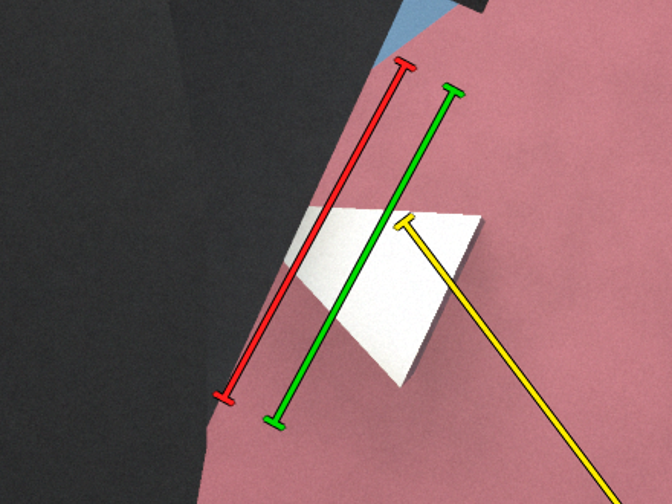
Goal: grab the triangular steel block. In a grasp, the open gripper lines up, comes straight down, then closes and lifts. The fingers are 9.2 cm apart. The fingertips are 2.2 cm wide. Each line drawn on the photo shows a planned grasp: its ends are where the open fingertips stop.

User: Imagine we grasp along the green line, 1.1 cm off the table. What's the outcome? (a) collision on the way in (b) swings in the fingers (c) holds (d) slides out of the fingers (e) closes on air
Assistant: c
